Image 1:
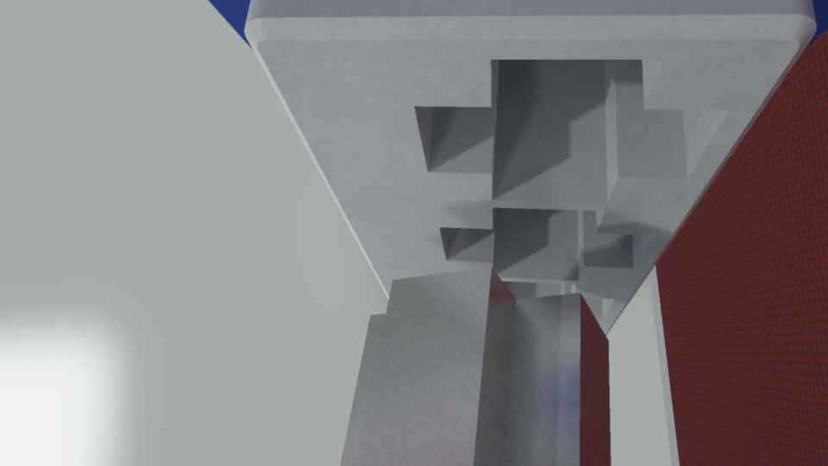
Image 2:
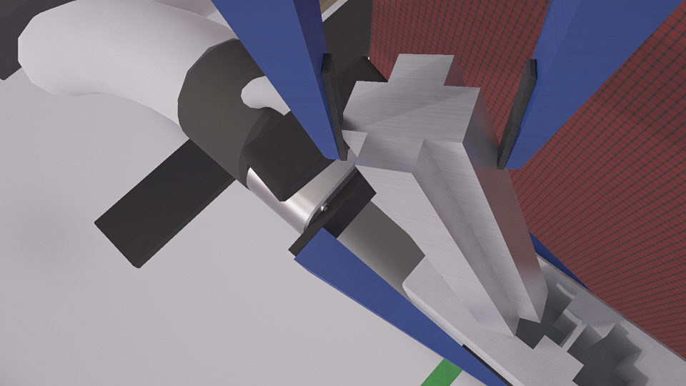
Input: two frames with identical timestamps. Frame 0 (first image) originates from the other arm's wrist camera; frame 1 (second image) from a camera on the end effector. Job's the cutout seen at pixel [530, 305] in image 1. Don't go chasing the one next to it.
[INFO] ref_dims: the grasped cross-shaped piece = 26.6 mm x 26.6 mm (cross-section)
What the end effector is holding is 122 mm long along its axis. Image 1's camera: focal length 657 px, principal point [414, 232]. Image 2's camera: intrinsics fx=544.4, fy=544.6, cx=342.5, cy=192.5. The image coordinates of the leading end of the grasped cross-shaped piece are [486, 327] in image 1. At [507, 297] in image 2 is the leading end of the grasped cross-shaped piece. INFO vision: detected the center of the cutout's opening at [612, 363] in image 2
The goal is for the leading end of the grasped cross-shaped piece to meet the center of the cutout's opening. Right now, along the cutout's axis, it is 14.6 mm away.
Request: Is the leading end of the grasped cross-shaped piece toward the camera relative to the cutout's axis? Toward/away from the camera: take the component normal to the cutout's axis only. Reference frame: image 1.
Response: yes
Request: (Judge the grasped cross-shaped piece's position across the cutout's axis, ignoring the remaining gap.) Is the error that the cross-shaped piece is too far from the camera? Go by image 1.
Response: No
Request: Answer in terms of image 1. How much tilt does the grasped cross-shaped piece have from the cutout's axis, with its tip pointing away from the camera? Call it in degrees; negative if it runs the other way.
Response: 12
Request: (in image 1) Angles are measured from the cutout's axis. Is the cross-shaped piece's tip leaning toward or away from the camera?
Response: It's leaning away from the camera.
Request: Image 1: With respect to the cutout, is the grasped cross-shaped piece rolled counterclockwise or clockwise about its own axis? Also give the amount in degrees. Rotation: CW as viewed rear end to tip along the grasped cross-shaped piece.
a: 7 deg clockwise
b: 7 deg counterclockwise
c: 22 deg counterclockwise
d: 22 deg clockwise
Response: c
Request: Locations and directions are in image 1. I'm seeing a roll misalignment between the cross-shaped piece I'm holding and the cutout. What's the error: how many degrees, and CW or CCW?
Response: 22° CCW
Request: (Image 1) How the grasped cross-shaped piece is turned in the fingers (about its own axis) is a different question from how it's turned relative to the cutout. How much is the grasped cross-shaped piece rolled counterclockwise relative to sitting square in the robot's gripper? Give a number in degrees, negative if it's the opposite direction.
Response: -15
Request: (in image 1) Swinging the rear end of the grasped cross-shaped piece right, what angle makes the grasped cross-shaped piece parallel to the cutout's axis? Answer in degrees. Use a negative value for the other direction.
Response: 2
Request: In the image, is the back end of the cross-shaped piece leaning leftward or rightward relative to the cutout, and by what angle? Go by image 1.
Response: Leftward, 2°
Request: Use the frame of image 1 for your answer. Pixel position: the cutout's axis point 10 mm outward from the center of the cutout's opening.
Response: [529, 358]
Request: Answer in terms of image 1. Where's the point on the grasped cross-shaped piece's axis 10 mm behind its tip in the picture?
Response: [479, 406]
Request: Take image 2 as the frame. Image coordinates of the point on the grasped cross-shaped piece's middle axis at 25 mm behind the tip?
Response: [495, 275]
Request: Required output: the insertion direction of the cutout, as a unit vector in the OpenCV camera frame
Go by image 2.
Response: [0.23, 0.37, 0.90]
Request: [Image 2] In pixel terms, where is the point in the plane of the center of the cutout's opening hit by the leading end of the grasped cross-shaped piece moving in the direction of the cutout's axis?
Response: [506, 305]
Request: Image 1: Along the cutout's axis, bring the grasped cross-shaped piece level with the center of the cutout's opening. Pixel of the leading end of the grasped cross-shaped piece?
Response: [492, 218]
